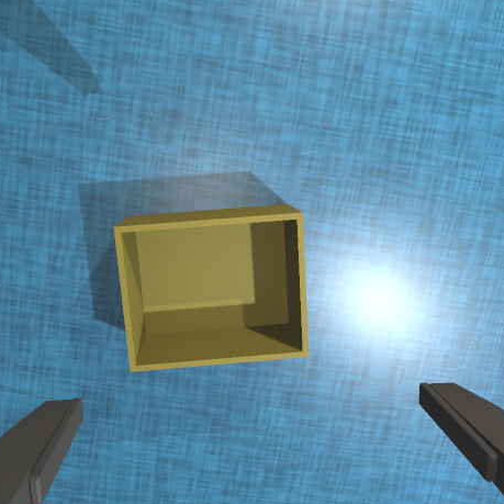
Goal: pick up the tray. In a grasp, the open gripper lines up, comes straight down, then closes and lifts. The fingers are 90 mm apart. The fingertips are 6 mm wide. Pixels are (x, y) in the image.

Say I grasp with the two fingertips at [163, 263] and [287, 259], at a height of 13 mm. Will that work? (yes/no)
no
